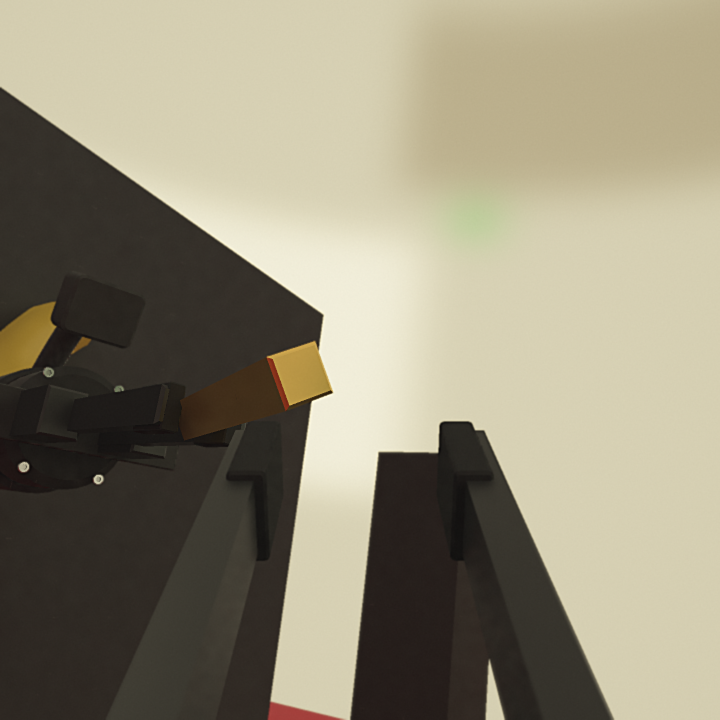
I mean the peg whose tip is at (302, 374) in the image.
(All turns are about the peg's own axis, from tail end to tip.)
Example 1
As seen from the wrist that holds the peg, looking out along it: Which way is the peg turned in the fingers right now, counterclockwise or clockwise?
Clockwise

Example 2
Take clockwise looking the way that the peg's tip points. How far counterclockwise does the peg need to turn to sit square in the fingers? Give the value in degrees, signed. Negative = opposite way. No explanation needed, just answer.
31

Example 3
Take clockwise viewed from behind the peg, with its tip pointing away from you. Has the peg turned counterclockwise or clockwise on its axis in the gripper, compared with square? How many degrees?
Clockwise, 31°

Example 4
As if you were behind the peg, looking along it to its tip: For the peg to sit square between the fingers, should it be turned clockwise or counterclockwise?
Counterclockwise
